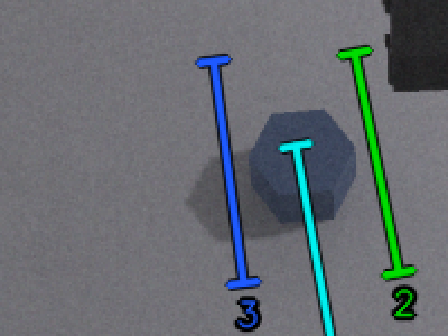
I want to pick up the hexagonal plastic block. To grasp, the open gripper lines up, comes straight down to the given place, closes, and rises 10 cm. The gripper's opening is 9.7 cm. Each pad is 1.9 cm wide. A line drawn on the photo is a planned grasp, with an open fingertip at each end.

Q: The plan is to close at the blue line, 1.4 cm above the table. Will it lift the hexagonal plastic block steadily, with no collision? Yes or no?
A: No
